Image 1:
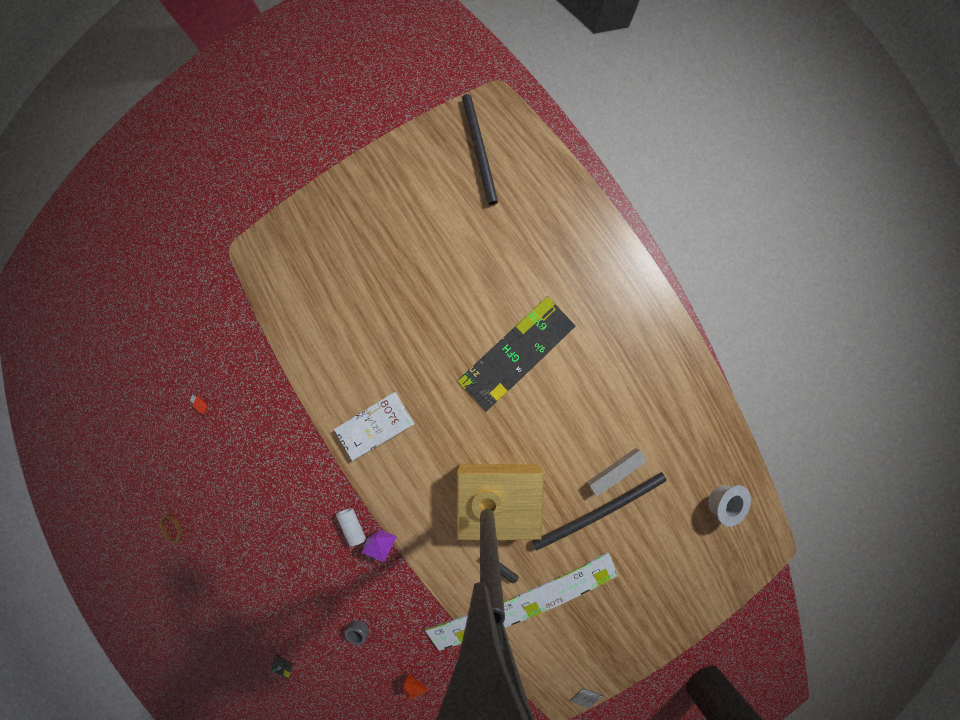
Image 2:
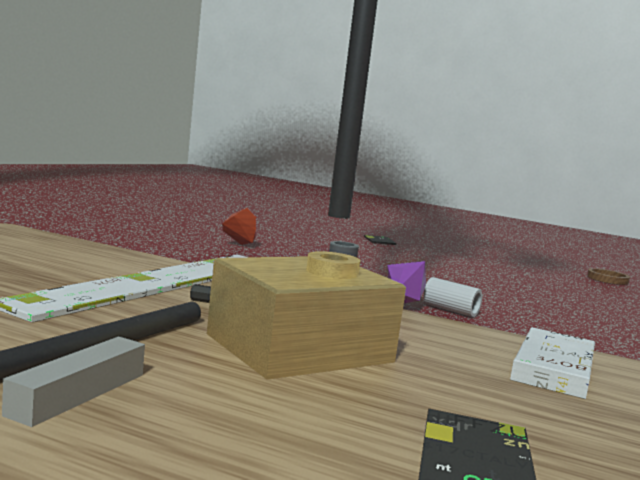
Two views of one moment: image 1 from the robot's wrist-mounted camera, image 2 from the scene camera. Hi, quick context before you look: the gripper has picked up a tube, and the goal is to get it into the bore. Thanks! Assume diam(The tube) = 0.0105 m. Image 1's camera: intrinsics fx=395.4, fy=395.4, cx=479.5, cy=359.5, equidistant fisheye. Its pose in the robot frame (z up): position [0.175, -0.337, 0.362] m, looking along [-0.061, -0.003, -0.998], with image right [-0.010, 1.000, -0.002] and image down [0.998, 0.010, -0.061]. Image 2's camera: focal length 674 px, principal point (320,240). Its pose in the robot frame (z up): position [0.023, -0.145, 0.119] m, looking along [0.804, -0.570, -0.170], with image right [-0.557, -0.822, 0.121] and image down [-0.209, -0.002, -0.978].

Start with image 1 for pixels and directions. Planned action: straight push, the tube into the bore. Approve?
Yes. It's lined up and straight, so slide it straight in.
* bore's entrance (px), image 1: (487,506)
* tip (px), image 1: (487,515)
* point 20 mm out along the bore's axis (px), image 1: (487,514)
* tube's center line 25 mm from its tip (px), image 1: (487,526)
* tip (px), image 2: (338,216)
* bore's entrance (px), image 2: (334,257)
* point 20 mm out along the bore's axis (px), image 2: (339,215)
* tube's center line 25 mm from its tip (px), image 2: (345,163)
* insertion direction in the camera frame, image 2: [-0.12, 0.98, 0.17]
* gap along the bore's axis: 19.2 mm
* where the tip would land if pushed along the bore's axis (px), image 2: (333,256)
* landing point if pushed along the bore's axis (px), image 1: (486,507)
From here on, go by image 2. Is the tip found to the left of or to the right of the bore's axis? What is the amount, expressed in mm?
left, 0.2 mm
